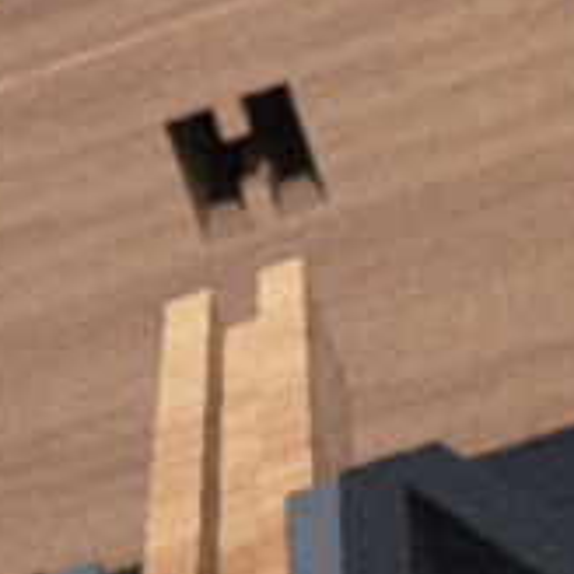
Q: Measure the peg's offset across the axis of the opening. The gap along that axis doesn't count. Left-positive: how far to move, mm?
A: 0.7 mm
